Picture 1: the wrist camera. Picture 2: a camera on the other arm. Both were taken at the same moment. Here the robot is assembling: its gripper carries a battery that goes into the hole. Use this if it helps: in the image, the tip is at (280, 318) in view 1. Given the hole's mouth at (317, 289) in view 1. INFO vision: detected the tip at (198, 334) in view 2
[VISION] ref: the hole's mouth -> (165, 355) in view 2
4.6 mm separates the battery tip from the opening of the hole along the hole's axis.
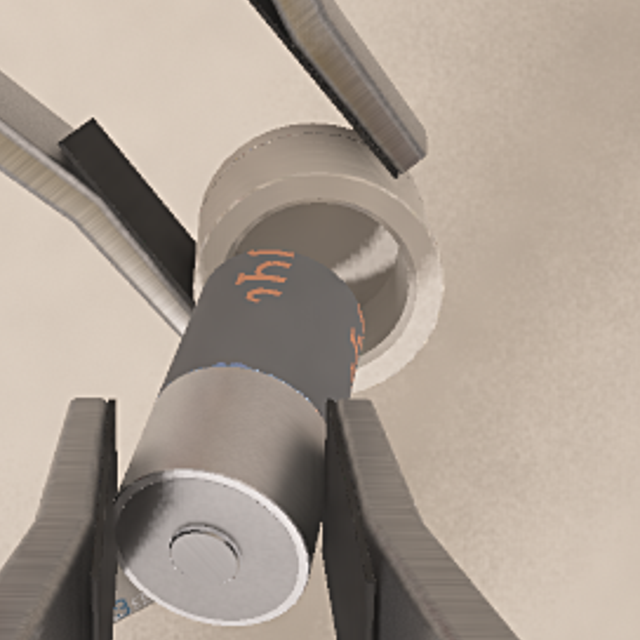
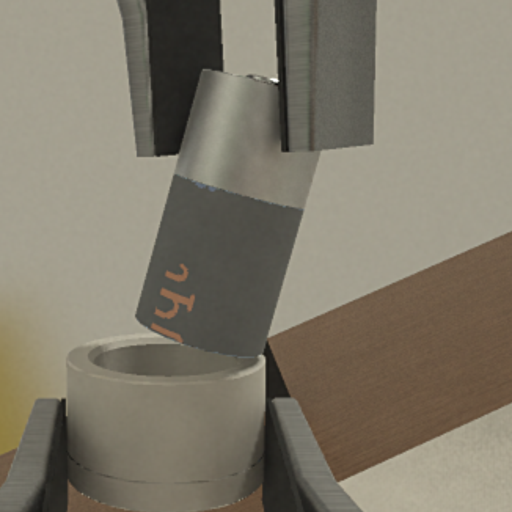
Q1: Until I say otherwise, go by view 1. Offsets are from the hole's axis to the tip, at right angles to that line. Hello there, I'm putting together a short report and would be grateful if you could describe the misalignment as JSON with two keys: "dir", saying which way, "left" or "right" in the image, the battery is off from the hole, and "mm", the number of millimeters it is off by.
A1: {"dir": "left", "mm": 6.2}

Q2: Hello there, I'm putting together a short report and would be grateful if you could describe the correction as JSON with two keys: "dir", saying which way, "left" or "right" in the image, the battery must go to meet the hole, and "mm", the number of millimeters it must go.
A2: {"dir": "right", "mm": 6.2}

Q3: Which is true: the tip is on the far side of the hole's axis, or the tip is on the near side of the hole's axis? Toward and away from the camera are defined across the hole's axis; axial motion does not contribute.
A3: Far side

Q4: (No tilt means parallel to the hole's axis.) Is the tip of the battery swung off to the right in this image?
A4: Yes.

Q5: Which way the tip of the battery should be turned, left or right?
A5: It should be turned to the left.

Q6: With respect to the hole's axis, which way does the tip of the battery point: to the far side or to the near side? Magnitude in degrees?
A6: Near side, 8°
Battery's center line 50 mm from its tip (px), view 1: (205, 551)
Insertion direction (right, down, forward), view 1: [0.08, -0.32, 0.94]
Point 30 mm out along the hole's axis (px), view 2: (165, 204)
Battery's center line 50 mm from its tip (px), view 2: (267, 86)
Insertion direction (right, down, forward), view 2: [0.00, 1.00, 0.09]
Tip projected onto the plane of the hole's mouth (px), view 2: (198, 357)
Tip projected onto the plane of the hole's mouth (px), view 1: (280, 305)
